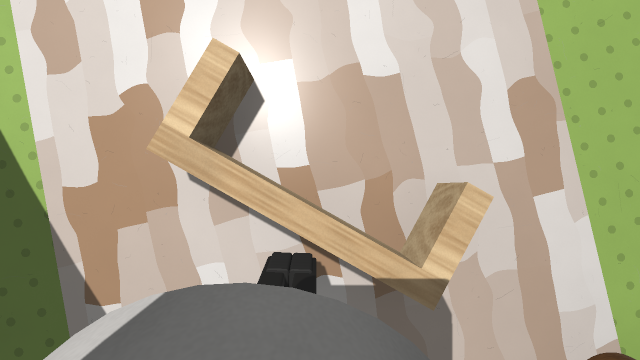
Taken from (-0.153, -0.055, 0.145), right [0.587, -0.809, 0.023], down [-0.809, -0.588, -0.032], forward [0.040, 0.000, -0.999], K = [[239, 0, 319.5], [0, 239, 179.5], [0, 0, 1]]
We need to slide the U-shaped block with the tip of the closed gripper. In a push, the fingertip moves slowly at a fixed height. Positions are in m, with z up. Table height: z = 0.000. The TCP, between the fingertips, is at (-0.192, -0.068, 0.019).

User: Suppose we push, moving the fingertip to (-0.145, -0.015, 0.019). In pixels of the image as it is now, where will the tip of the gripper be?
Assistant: (263, 131)

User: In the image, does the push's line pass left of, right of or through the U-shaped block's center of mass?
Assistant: Left of it

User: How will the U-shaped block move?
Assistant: It slides, and turns clockwise by about 15° (seen from above).
